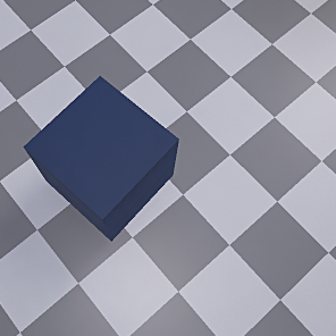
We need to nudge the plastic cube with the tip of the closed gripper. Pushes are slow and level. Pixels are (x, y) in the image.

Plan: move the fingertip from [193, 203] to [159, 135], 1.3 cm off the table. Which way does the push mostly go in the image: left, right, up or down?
up

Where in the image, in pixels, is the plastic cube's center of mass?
[106, 162]

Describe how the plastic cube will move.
It slides, and turns counterclockwise by about 45° (seen from above).
